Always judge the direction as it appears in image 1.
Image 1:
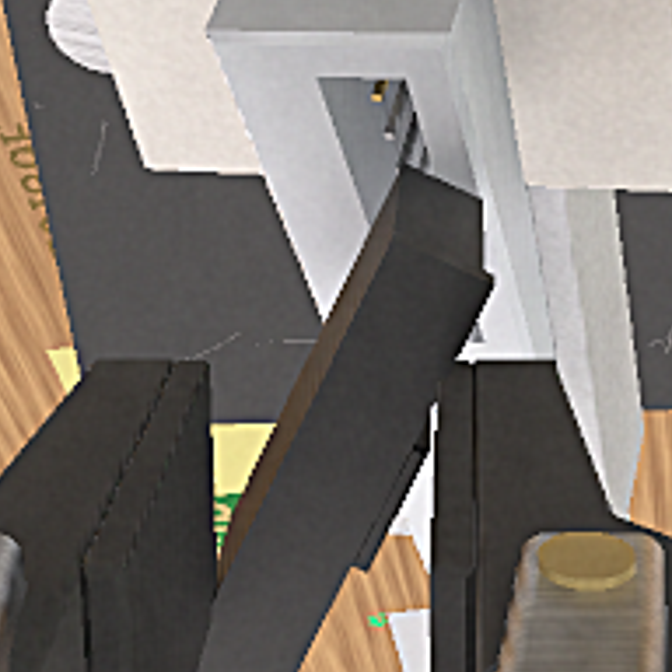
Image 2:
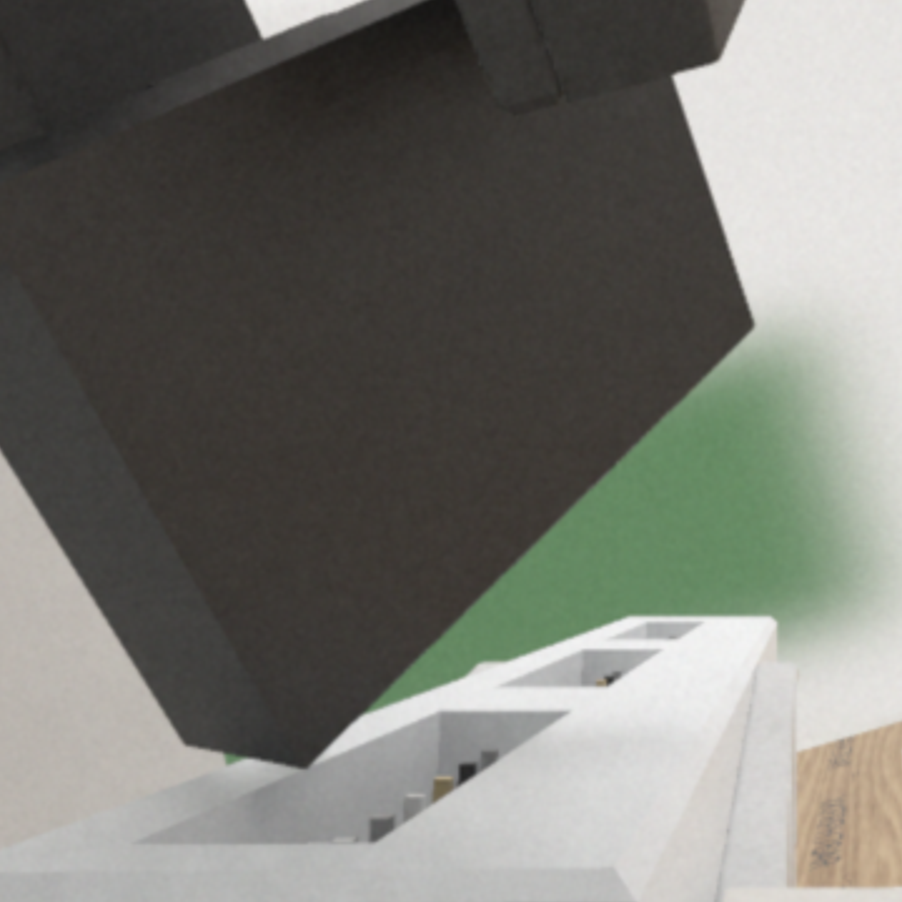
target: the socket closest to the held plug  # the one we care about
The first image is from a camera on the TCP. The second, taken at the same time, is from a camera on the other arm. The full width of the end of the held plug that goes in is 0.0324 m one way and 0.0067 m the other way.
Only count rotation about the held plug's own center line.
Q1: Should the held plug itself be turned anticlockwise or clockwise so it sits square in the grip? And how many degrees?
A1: Anticlockwise, 26 degrees
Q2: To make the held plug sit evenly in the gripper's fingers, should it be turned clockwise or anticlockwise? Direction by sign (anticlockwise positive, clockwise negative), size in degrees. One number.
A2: 26
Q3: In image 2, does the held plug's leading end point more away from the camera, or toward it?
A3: Away
